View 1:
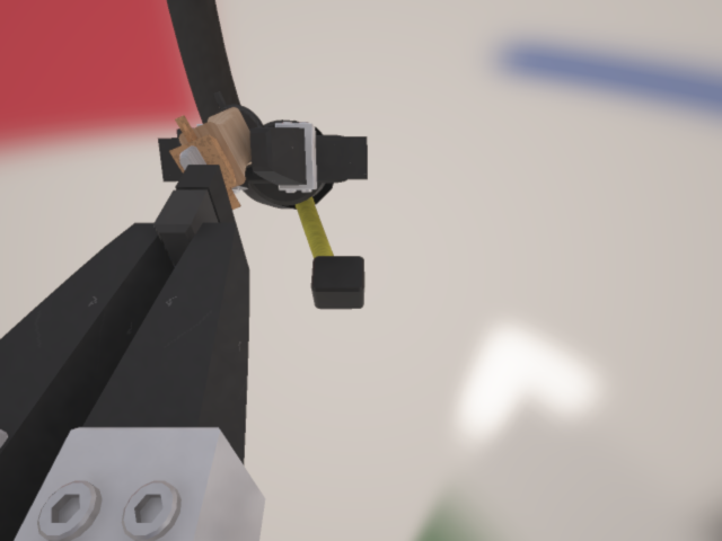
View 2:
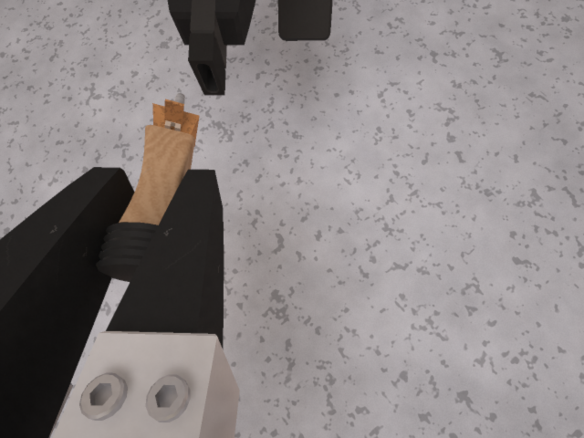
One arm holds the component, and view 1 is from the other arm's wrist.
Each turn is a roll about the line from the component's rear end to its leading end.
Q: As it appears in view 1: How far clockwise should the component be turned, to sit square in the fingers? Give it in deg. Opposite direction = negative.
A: 20
